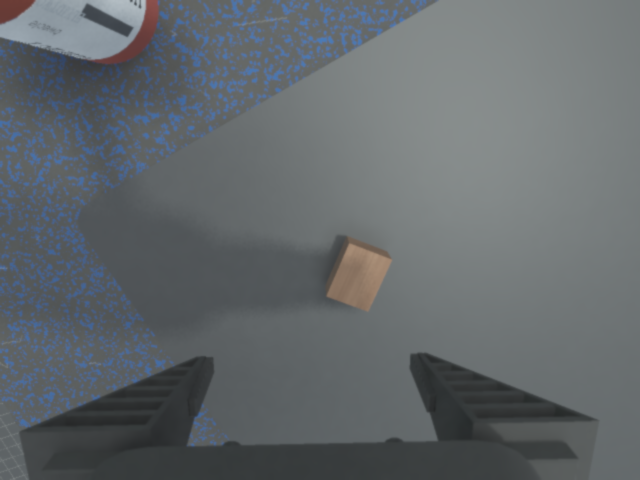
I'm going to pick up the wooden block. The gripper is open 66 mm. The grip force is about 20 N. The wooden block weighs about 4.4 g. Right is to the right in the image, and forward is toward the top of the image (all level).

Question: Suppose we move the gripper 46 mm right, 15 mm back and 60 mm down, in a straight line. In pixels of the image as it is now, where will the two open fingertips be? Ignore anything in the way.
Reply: [339, 323] and [476, 321]

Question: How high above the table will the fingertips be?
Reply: 7 mm

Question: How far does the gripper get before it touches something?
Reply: All the way
